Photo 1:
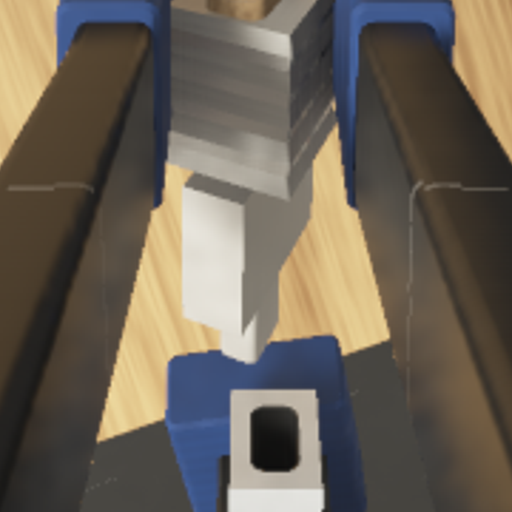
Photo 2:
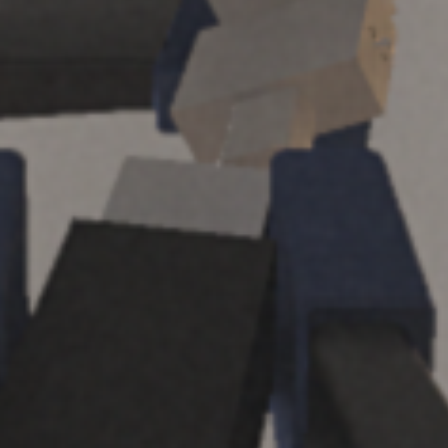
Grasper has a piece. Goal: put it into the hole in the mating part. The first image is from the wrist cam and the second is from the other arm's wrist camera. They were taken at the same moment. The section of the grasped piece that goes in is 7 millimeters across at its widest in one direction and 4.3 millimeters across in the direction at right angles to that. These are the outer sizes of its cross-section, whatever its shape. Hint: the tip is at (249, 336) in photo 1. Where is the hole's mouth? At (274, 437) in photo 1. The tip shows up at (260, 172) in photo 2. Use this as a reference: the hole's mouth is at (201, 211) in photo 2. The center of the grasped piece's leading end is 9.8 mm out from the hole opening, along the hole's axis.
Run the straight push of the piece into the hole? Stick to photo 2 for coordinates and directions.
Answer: Not yet. Turn the piece 24° counterclockwise, as seen from its rear end. Move the piece 3.7 mm left and 1.8 mm closer to the camera. Then push it straight in.

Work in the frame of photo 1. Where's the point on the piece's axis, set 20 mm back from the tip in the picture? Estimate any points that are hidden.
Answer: (252, 171)

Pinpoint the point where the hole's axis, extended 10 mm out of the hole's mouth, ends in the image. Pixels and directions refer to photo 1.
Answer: (275, 358)

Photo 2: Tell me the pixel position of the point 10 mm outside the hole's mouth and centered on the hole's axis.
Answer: (223, 141)

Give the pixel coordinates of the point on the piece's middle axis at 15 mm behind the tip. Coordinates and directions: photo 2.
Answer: (284, 78)

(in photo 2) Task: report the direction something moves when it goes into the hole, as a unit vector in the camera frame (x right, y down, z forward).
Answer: [-0.22, 0.40, -0.89]

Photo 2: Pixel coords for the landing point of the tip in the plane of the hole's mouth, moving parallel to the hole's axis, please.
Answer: (241, 243)

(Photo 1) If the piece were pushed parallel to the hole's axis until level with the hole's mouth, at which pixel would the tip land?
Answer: (249, 412)

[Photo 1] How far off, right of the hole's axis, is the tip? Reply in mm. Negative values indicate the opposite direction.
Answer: -2.7

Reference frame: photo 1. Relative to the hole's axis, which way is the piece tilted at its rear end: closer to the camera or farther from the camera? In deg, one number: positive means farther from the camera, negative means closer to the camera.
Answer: 0
